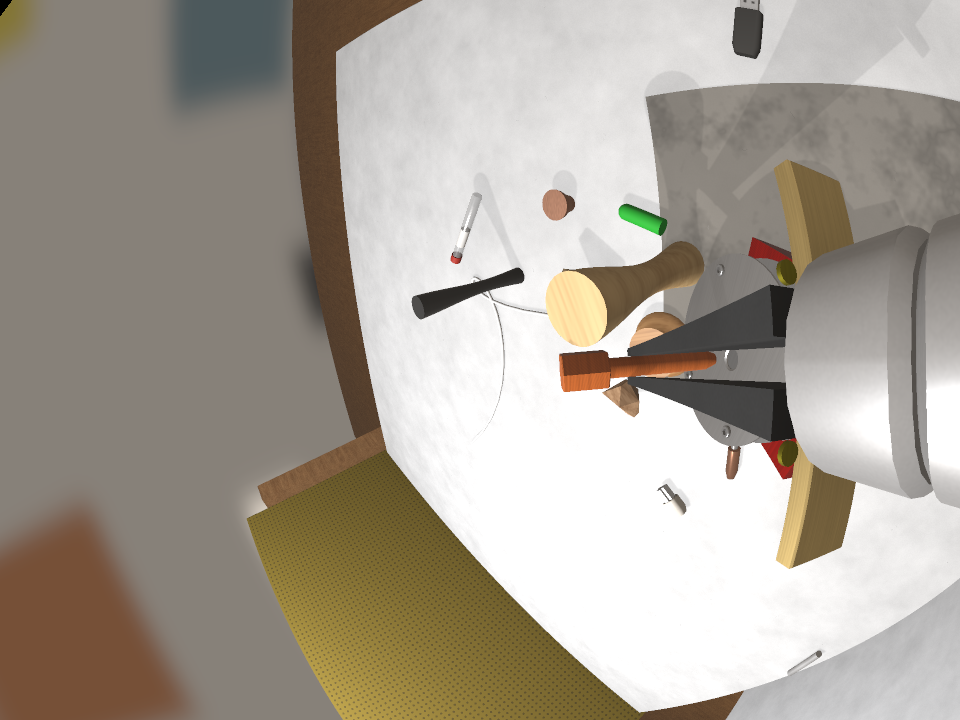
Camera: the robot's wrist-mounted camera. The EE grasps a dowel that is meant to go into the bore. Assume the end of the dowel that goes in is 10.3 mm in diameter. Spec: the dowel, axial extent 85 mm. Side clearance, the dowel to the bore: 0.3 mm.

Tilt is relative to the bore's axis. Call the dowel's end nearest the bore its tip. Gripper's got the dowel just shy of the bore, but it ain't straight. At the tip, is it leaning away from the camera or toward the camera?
Toward
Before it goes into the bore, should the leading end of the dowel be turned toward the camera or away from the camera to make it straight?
away
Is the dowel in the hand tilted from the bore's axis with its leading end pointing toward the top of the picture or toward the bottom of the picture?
Up
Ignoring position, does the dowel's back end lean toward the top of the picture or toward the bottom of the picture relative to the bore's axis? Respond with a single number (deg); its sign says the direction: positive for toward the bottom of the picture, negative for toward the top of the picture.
5
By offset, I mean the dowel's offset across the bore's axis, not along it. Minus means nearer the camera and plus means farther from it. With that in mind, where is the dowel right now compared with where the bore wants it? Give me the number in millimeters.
+1.6 mm
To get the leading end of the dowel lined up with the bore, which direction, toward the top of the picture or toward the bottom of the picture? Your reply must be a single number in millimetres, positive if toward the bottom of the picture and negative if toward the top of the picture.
0.1
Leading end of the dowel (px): [714, 358]
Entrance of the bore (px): [731, 359]
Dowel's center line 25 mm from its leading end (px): [672, 362]
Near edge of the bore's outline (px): [737, 359]
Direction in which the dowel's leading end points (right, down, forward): [0.99, -0.08, -0.12]
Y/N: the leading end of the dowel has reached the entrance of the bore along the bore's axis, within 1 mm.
No
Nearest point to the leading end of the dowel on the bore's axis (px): [715, 359]
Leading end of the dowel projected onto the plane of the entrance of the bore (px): [729, 359]
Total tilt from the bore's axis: 8°
